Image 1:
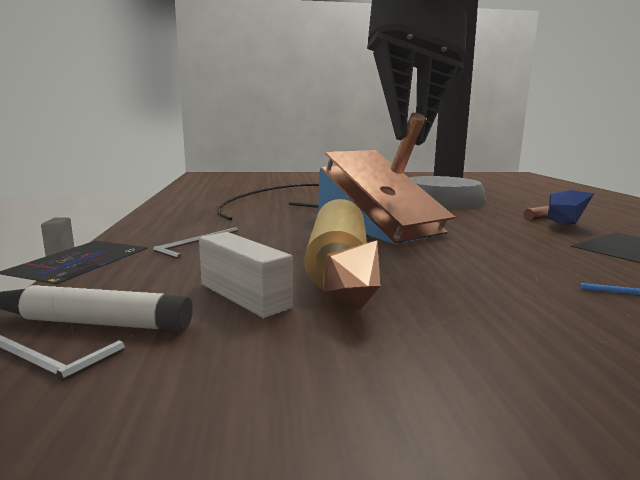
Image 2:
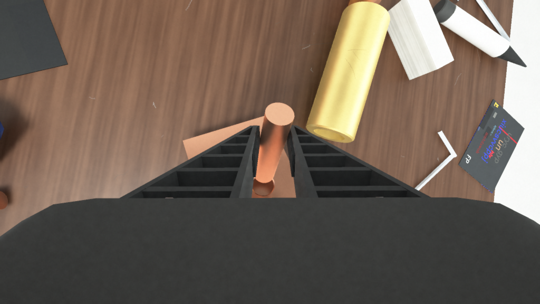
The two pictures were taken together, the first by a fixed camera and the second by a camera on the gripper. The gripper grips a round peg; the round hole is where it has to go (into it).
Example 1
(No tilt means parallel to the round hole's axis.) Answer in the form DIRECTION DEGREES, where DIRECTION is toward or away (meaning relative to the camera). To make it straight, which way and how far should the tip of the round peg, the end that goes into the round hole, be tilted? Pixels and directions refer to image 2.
away 8
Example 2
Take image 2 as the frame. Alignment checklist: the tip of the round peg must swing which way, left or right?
right
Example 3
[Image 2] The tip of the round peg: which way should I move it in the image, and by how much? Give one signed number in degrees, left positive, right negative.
-2°
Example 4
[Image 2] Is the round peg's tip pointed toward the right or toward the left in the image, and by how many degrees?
Toward the left, 2°
